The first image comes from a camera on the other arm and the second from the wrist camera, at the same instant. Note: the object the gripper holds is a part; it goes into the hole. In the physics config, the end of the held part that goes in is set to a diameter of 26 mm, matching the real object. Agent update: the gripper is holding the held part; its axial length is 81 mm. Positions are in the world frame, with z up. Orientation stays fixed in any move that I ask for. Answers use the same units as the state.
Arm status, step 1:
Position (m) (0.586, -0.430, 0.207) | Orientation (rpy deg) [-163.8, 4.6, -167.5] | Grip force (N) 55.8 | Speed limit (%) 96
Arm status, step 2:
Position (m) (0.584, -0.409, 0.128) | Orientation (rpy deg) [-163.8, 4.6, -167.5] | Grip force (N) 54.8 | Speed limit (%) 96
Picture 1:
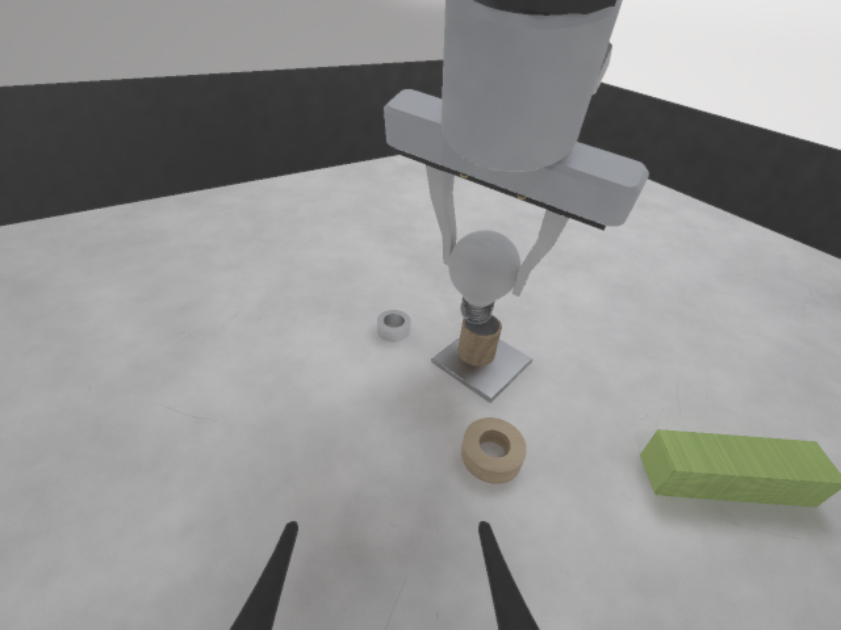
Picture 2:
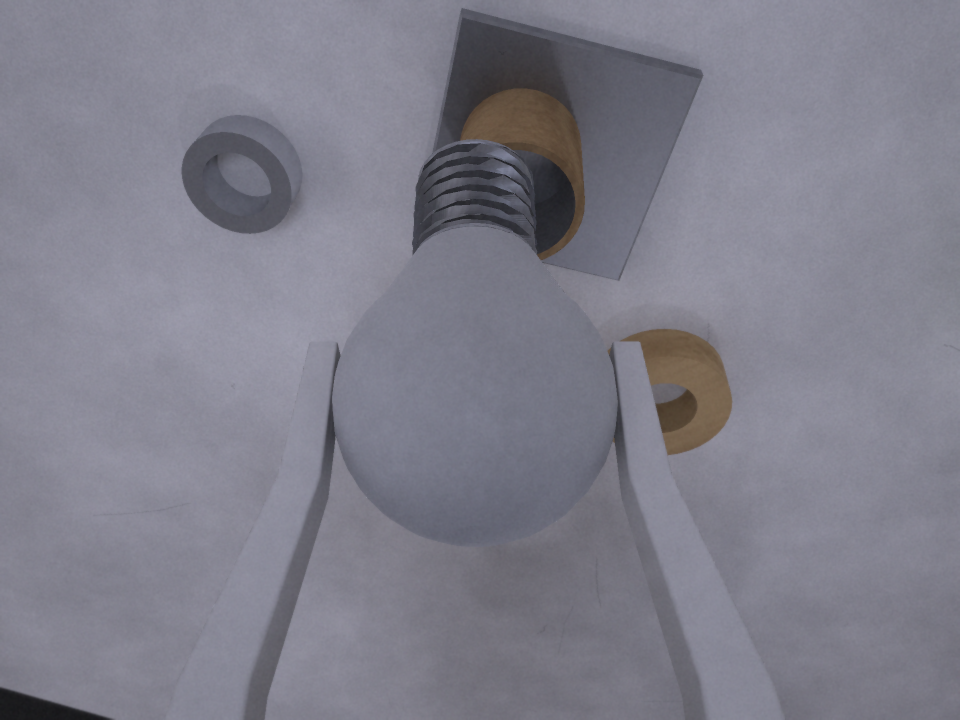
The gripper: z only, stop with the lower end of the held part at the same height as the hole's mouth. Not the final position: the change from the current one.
(0.000, 0.000, -0.004)

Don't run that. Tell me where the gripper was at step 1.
(0.586, -0.430, 0.207)

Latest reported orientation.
[-163.8, 4.6, -167.5]

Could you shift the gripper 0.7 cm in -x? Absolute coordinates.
(0.577, -0.409, 0.128)
